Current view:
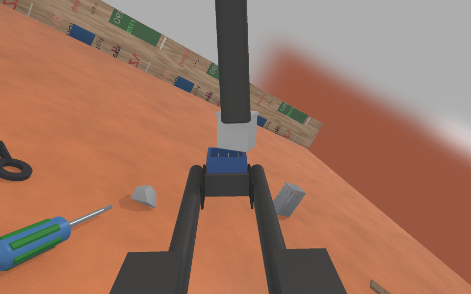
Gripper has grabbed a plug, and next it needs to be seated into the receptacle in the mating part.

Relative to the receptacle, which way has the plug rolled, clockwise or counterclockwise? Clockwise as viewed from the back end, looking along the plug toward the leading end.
Clockwise
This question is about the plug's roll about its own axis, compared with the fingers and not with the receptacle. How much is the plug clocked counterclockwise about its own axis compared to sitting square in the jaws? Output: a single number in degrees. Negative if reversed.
-21
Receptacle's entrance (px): (226, 152)
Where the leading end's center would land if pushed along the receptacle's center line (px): (236, 152)
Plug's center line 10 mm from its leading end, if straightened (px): (236, 130)
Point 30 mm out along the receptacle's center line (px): (226, 102)
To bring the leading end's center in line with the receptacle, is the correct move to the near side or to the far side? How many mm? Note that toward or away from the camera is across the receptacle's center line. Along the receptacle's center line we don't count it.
Far side, 1.2 mm
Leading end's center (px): (236, 147)
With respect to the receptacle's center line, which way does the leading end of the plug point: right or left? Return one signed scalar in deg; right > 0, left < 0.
-2
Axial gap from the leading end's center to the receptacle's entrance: 3.7 mm
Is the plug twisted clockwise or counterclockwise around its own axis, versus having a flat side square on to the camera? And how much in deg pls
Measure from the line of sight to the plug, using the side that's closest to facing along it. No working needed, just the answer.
Clockwise, 22°
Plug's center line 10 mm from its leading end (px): (237, 130)
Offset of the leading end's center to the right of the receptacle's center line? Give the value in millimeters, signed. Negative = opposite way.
5.9
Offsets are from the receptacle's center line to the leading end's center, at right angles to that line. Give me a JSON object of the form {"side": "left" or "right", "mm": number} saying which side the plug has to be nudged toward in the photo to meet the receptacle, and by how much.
{"side": "left", "mm": 5.9}
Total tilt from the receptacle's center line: 2°
